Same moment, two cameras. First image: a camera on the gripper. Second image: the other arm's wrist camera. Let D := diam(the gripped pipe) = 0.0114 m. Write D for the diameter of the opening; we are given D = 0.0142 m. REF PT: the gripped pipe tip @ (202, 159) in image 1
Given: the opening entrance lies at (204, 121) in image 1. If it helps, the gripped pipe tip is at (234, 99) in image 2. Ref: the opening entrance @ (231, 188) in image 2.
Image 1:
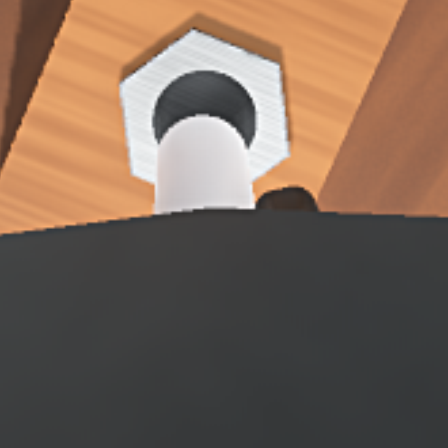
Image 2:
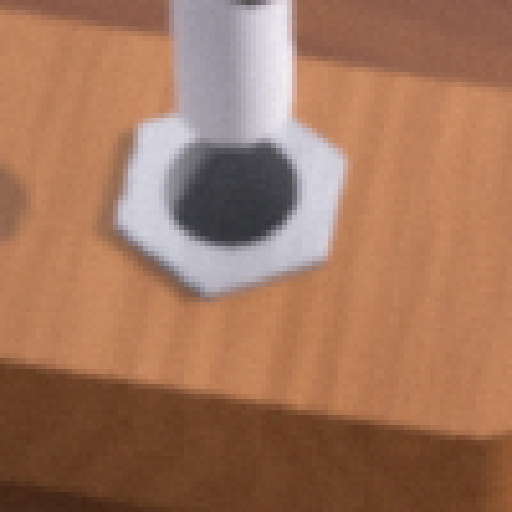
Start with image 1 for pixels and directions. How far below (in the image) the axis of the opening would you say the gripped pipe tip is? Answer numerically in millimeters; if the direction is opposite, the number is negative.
0.5
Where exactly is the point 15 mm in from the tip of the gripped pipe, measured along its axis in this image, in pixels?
(203, 194)
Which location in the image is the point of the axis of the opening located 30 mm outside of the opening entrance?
(208, 186)
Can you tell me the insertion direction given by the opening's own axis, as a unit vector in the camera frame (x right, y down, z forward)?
[0.00, -0.19, 0.98]
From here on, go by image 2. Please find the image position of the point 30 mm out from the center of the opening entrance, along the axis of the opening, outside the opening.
(226, 20)
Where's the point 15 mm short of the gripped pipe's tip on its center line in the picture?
(230, 11)
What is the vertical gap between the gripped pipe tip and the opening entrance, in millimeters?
17.1 mm
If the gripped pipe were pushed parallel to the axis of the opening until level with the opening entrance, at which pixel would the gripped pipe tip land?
(236, 192)
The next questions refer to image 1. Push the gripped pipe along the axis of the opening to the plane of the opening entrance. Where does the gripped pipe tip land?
(200, 124)
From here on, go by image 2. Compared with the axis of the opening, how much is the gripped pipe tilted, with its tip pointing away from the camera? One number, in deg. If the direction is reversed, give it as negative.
0
